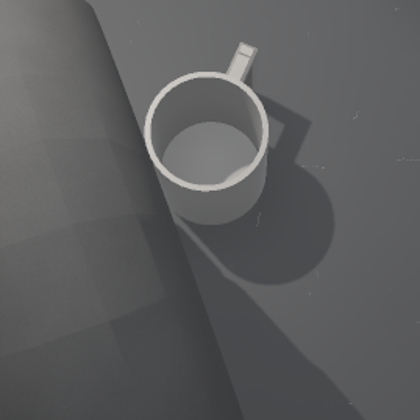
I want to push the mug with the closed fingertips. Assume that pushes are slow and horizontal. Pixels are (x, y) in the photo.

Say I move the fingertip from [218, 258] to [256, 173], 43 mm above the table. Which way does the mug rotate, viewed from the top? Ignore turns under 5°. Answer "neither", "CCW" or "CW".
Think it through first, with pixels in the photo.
In the photo, it goes mostly up.
The center of mass is at [213, 146].
The push's line passes right of the center of mass.
Pushing up, right of the center of mass, turns it counterclockwise.
Answer: CCW
